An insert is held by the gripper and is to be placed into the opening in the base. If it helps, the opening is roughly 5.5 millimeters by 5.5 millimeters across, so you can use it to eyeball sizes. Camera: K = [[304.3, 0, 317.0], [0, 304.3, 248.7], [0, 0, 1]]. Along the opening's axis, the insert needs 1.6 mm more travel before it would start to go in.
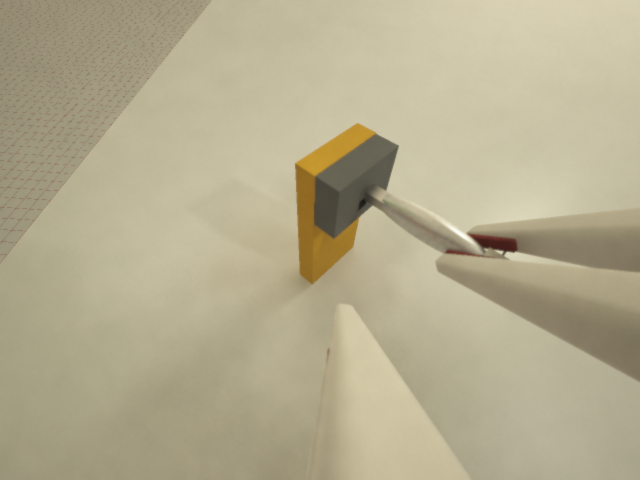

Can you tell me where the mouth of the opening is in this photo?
[362, 203]
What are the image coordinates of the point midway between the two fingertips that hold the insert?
[455, 247]
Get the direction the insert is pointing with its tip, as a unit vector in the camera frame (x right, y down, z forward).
[-0.73, -0.55, 0.39]
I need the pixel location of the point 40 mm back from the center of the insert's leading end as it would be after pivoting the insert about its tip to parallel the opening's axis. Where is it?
[462, 250]
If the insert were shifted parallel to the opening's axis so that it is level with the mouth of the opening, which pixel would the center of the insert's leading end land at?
[365, 189]
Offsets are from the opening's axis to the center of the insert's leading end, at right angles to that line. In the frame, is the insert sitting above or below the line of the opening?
Above
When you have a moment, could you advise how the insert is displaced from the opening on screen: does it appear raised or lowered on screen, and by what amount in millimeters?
Raised, 5 mm
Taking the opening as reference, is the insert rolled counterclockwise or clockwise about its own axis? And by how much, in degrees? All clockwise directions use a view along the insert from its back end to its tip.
Unclear from this view: probably between 3° clockwise and 32° counterclockwise. A closer look or another angle would help.
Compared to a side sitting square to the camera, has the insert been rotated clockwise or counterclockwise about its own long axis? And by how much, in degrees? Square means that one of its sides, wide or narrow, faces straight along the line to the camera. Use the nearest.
Can't tell exactly from this view: probably between 54° clockwise and 20° clockwise. I'd look again from closer, or from another side.
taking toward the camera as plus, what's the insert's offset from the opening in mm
+6 mm
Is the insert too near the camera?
Yes
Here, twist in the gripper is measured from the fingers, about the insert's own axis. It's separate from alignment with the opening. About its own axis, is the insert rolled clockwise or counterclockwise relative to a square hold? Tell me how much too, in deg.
Unclear from this view: somewhere between 14° clockwise and 21° counterclockwise. I'd look again from closer, or from another side.
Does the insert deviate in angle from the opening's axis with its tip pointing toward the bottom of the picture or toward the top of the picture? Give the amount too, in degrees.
down, 1°
